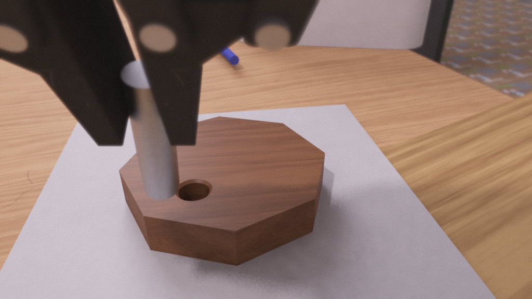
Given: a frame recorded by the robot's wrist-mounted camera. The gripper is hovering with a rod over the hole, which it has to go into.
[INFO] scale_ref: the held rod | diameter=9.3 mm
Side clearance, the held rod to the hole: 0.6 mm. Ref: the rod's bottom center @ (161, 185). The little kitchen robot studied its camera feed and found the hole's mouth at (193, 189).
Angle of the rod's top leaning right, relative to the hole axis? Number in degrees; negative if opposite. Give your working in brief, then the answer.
Bottom at (161, 185)
30 mm back along its center line: (149, 98)
If it were straight, that would be at (144, 77)
The difference has a component of 3.4 px right
At about 4.78 px/mm, that's 3.4 / 4.78 = 0.7 mm
Its top leans asin(0.7 / 30) = 1° that way, so its bottom points left
=> 1
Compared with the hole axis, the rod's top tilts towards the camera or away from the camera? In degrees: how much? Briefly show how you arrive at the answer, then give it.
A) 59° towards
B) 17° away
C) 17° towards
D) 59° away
If it were straight, the rod would be seen about 55° from end-on
It's seen about 38° from end-on
Its top leans 55 - 38 = 17° towards the camera, so its bottom points away from the camera
=> C
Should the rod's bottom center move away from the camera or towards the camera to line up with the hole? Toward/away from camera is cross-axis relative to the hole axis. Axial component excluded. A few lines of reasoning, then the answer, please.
Bottom at (161, 185), hole at (193, 189)
Gap along the axis ≈ 18.5 mm
Pushed straight in, it lands at (170, 238)
Its miss has a component of 43.8 px towards the camera
Scale that way ≈ 2.03 px/mm
Offset = 43.8 / 2.03 = 21.6 mm
=> Away
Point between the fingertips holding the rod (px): (153, 103)
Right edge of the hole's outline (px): (209, 187)
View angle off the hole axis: 54°
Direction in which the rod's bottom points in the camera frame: [-0.10, 0.67, 0.73]
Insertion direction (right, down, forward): [0.00, 0.86, 0.51]
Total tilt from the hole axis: 17°
